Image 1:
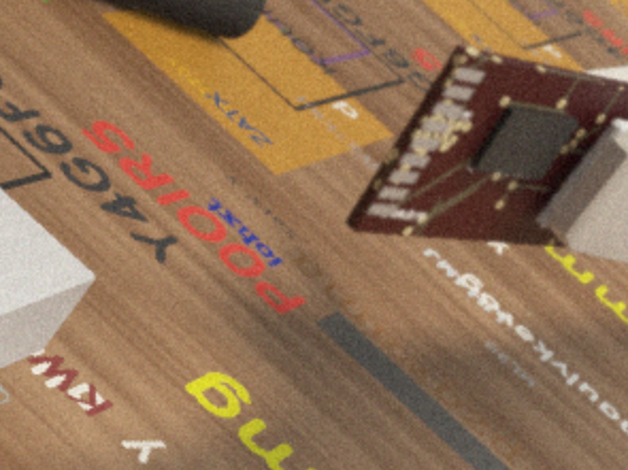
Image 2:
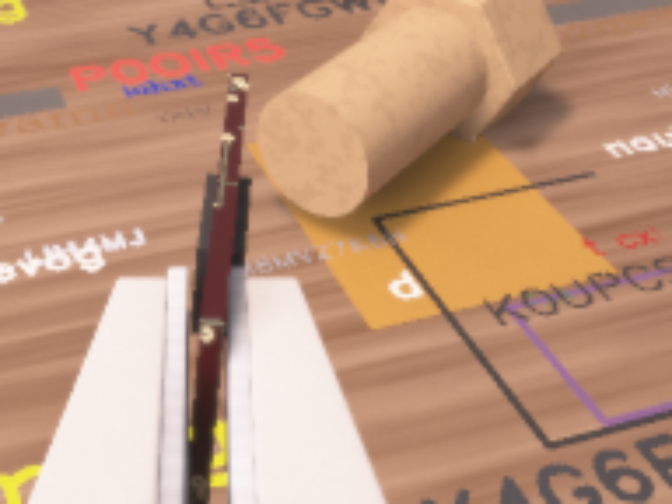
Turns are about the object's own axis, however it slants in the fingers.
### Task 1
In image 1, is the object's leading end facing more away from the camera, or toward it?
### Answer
Toward
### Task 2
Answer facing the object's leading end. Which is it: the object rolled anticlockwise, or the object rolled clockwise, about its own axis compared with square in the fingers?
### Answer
Anticlockwise
